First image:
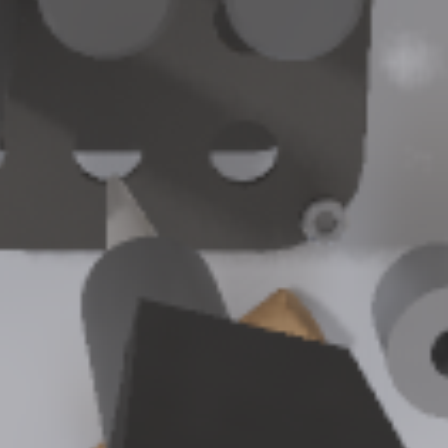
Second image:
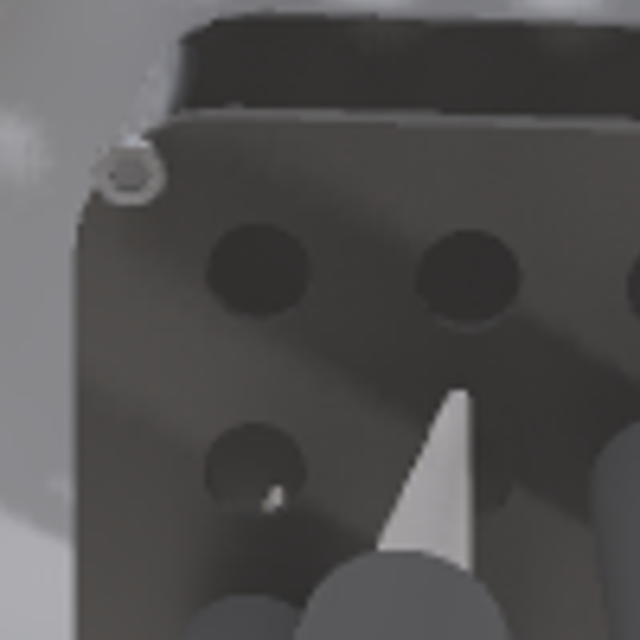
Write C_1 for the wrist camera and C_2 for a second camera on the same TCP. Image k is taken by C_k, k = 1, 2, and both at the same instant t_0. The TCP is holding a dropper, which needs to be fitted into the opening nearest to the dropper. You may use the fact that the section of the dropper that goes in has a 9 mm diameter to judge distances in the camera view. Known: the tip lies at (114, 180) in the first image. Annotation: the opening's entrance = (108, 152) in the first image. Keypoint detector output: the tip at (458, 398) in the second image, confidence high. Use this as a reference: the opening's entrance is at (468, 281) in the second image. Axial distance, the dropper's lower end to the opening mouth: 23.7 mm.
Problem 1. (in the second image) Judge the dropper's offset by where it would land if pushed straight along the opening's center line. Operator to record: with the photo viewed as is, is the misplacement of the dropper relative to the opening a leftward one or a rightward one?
Leftward
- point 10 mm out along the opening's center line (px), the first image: (107, 174)
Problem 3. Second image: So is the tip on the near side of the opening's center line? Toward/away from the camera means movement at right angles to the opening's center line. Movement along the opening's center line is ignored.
no
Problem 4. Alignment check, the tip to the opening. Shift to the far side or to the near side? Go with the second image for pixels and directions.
near side
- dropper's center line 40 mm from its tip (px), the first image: (142, 278)
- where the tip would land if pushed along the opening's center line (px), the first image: (114, 127)
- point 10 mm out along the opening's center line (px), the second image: (469, 312)
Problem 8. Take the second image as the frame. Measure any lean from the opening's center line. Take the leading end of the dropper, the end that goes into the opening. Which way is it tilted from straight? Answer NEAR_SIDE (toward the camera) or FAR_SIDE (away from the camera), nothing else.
NEAR_SIDE
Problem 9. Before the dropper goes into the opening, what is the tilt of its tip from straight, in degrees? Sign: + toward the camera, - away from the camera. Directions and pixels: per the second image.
+2.8°
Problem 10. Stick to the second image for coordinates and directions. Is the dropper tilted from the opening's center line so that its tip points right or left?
right
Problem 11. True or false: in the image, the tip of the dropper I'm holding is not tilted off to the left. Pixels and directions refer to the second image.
True
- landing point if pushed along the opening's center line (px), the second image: (457, 319)
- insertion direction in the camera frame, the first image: [-0.04, -0.28, 0.96]
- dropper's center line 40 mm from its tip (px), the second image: (414, 596)
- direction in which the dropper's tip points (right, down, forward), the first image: [-0.12, -0.23, 0.97]
